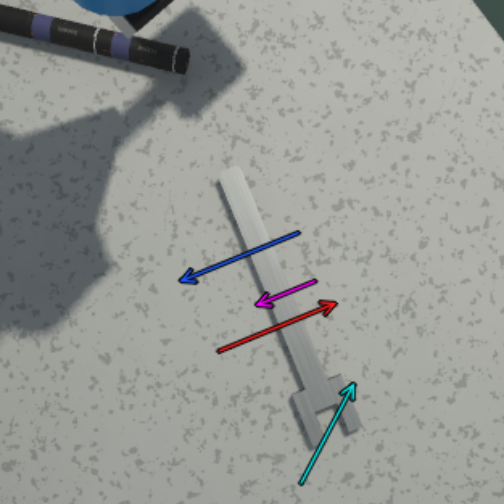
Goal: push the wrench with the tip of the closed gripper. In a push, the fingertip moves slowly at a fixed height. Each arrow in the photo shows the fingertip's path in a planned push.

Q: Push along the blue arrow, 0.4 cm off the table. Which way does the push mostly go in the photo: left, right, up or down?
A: left

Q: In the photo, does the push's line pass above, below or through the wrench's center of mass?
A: Above it

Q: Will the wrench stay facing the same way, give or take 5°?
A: No
